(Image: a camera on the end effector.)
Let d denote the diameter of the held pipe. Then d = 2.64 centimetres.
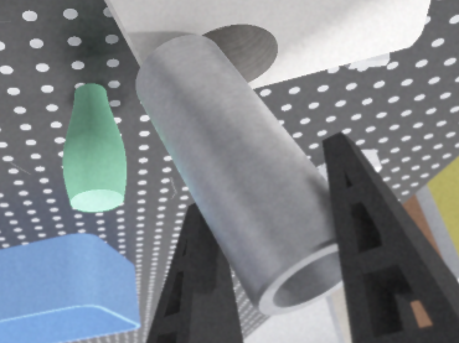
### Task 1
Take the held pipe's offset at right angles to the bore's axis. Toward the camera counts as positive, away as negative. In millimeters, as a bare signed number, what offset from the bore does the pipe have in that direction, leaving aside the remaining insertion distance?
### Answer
5
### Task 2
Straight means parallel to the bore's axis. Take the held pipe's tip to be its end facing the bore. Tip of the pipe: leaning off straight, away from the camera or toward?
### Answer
Away
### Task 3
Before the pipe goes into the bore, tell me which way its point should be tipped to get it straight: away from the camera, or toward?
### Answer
Toward
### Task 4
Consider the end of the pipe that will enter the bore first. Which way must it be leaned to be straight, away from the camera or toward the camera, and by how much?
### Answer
Toward the camera, 9°
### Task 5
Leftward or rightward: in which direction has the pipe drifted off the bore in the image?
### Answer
Leftward
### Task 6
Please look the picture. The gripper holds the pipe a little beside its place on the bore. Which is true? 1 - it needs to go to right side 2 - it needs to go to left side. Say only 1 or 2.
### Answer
1
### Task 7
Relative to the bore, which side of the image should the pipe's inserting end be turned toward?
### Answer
Right
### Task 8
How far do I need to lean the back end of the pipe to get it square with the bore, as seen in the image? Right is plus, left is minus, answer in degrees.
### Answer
-17°
